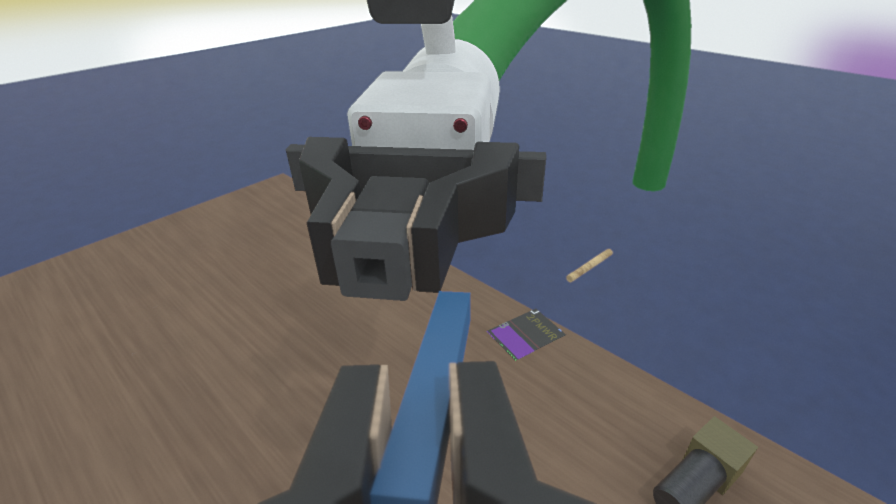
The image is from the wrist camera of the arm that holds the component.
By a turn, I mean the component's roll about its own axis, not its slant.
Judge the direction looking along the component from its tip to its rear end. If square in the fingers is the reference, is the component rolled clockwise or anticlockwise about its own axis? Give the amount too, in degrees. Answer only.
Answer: 0 deg
